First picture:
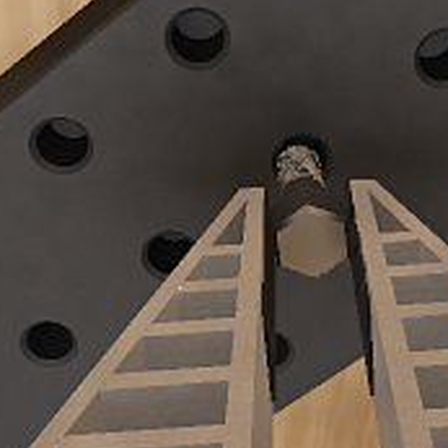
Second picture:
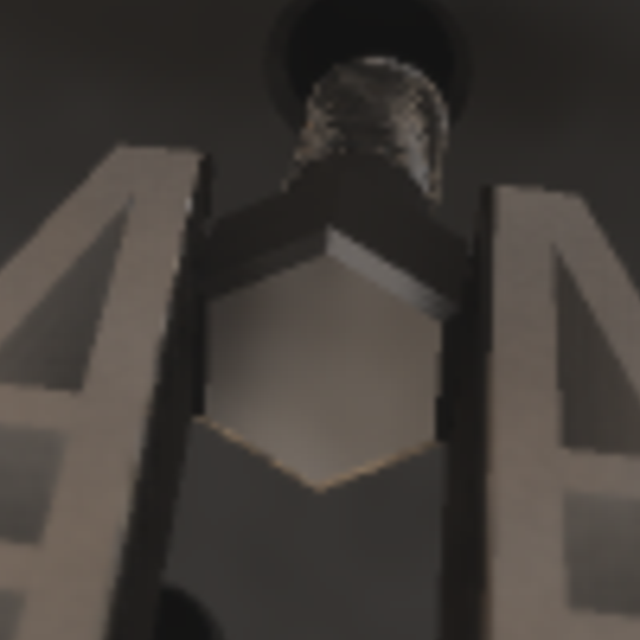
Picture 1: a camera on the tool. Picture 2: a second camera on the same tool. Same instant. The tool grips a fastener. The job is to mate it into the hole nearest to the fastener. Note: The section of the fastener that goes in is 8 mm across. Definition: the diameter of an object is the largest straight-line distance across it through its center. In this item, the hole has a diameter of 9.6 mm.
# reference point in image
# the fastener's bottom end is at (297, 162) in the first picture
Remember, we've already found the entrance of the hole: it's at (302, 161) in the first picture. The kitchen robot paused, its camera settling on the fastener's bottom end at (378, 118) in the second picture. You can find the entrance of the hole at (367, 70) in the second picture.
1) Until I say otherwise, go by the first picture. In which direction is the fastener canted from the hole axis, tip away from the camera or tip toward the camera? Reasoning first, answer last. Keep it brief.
If it were straight, the fastener would be seen about 26° from end-on
It's seen about 29° from end-on
Its rear end leans 29 - 26 = 3° away from the camera, so its tip points toward the camera
So: toward
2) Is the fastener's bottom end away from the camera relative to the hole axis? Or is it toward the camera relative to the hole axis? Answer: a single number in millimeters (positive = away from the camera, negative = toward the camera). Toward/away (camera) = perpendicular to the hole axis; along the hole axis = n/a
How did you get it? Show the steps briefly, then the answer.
The first picture: tip at (297, 162), hole at (302, 161)
The second picture: tip at (378, 118), hole at (367, 70)
Let g be the gap along the axis, d the offset away from the first picture's camera, and s the offset to the right in the first picture
s ≈ -0.9 mm
In the first picture it looks 0.1 mm out along the axis: 0.44 g + 0.9 d + 0.01 s = 0.1
In the second picture it looks 2.5 mm out along the axis: 0.45 g - 0.88 d + 0.14 s = 2.5
Solving: g = 3.1 mm, d = -1.4 mm
So: -1.4
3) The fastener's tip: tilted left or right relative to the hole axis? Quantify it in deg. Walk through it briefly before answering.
Tip at (297, 162)
20 mm back along its center line: (307, 219)
If it were straight, that would be at (306, 215)
The difference has a component of 0.8 px right
At about 5.95 px/mm, that's 0.8 / 5.95 = 0.1 mm
Its rear end leans asin(0.1 / 20) = 0° that way
So: 0°
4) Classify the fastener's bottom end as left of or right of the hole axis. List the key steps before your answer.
Tip at (297, 162), hole at (302, 161)
Gap along the axis ≈ 3.1 mm
Pushed straight in, it lands at (296, 155)
Its miss has a component of 4.8 px left
Scale that way ≈ 5.26 px/mm
Offset = 4.8 / 5.26 = 0.9 mm
So: left
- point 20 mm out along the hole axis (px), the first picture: (311, 212)
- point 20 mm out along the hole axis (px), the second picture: (330, 247)
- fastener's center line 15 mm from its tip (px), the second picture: (350, 243)
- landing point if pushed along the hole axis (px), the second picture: (382, 93)
